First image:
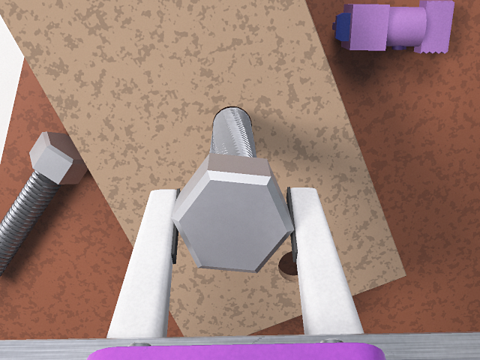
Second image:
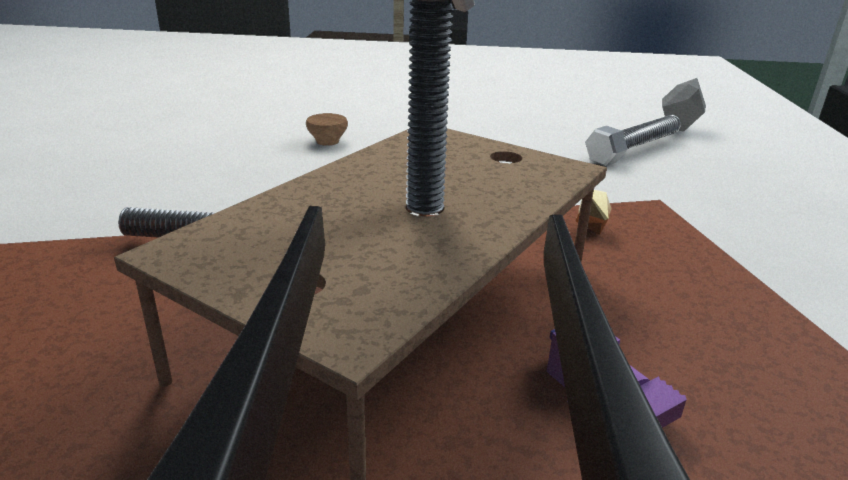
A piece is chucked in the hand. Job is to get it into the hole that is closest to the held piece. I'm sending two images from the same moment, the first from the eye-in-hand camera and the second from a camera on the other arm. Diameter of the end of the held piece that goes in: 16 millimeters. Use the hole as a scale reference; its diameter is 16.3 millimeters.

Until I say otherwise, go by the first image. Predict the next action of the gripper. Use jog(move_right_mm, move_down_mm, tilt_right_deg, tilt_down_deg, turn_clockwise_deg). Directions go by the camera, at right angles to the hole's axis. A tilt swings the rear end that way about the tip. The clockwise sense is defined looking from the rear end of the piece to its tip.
jog(0.0, 0.0, 0, 0, 0)

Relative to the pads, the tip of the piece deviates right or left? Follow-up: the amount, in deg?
0°
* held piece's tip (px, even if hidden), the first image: (232,125)
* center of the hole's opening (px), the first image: (232,125)
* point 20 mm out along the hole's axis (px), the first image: (232,138)
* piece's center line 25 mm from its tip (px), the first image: (232,141)
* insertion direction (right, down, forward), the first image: [-0.02, -0.34, 0.94]
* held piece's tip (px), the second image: (424,207)
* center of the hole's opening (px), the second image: (424,207)
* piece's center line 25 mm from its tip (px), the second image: (426,150)
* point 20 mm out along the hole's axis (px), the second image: (426,162)
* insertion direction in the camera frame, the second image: [-0.03, 0.88, 0.48]
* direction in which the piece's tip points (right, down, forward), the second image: [-0.03, 0.88, 0.48]
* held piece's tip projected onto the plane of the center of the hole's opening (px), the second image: (424,207)
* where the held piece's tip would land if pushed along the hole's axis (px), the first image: (232,125)
